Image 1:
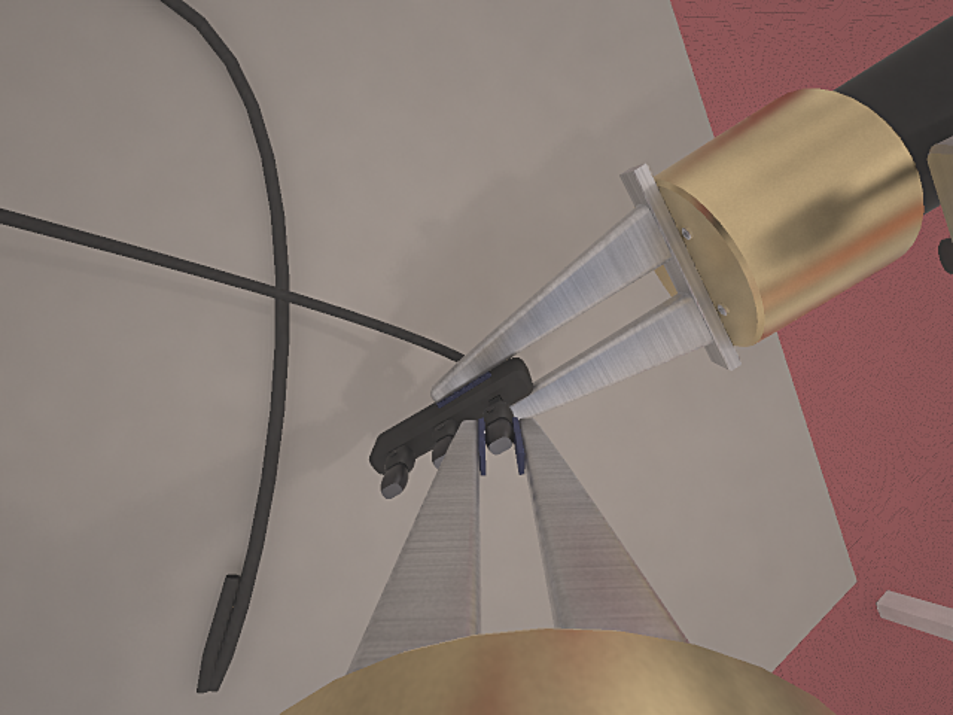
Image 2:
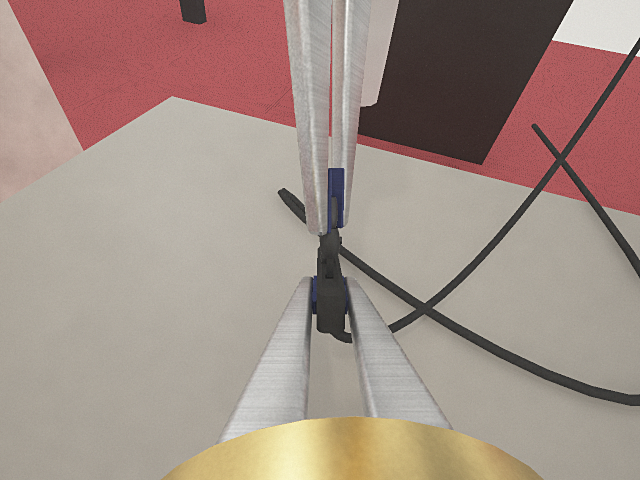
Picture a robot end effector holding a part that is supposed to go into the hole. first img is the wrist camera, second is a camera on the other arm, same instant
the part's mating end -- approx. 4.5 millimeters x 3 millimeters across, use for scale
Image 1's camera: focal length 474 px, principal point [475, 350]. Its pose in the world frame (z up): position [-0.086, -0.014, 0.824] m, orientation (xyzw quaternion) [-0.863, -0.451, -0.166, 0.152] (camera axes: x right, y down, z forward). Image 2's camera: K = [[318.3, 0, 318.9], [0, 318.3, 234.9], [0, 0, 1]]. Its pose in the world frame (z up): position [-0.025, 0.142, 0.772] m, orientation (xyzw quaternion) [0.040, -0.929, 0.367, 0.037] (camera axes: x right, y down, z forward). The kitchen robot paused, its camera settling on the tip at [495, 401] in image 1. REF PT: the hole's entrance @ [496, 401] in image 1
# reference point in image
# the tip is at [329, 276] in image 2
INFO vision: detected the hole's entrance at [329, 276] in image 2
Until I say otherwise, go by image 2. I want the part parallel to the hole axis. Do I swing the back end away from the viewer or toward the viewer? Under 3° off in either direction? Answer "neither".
neither

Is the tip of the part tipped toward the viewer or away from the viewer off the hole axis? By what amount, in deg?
0°

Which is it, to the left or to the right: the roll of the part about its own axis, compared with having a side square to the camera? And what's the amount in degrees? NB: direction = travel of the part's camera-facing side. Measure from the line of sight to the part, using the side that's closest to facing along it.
Unclear from this view: probably between 30° left and 17° right. A closer look or another angle would help.

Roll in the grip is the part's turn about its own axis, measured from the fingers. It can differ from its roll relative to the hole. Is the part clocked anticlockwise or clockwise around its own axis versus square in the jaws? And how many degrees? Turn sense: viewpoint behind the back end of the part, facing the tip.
Can't tell exactly from this view: probably between 9° anticlockwise and 40° anticlockwise. I'd look again from closer, or from another side.

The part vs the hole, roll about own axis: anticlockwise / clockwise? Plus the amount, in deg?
Can't tell exactly from this view: somewhere between 11° clockwise and 20° anticlockwise. A closer look or another angle would help.
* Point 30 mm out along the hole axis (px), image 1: [499, 437]
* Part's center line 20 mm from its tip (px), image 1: [498, 424]
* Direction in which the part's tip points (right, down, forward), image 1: [0.00, -0.31, 0.95]
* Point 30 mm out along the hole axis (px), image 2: [330, 209]
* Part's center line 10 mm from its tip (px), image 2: [329, 254]
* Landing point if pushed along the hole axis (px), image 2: [329, 276]
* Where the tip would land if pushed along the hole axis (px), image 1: [495, 401]
